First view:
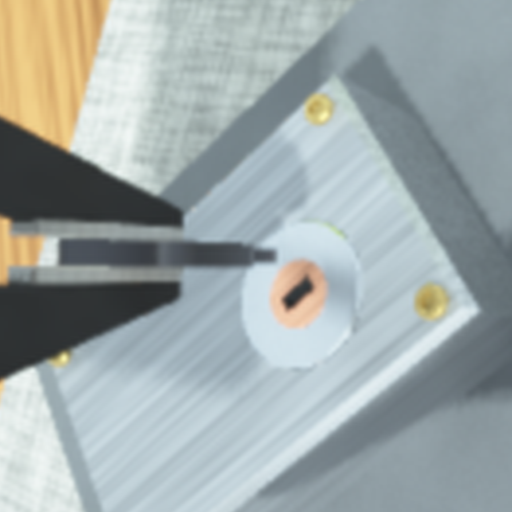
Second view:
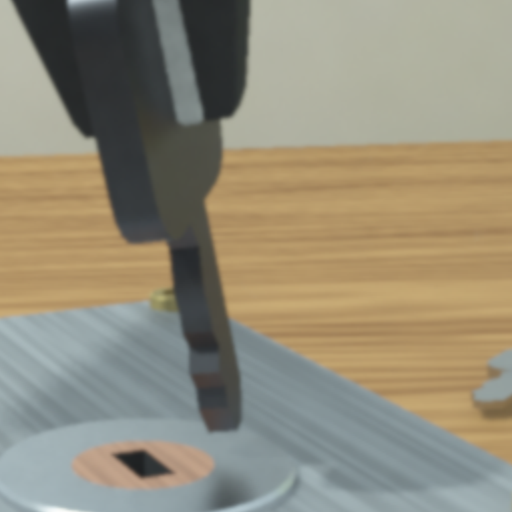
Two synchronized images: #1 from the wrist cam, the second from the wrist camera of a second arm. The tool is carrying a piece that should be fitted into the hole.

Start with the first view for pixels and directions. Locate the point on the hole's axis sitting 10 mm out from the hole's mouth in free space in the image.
(259, 285)
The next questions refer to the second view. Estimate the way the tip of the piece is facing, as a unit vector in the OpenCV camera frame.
[0.24, 0.88, 0.42]
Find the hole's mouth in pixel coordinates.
(142, 464)
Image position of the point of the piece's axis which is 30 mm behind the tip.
(155, 97)
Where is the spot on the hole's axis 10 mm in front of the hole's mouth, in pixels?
(141, 353)
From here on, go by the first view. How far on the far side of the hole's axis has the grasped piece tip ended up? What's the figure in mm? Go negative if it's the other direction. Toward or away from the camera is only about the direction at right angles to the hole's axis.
5.7
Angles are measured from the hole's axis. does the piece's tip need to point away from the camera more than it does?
no
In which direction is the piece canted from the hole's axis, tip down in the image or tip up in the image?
up
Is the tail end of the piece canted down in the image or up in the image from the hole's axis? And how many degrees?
down, 7°
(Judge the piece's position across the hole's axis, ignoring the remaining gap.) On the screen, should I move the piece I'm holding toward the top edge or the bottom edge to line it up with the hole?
bottom
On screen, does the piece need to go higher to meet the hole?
No
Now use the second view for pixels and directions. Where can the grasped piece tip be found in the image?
(225, 426)
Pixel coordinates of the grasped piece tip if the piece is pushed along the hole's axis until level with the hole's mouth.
(225, 452)
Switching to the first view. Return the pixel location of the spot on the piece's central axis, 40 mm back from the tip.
(119, 253)
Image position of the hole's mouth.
(297, 293)
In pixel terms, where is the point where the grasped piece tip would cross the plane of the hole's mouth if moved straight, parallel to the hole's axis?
(281, 258)
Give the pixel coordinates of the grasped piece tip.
(272, 256)
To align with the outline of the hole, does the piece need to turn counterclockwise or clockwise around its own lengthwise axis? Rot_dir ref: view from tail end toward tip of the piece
counterclockwise
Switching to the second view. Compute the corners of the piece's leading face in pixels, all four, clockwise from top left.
(213, 422), (242, 420), (237, 430), (208, 432)
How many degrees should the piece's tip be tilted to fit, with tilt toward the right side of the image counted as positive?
-11°
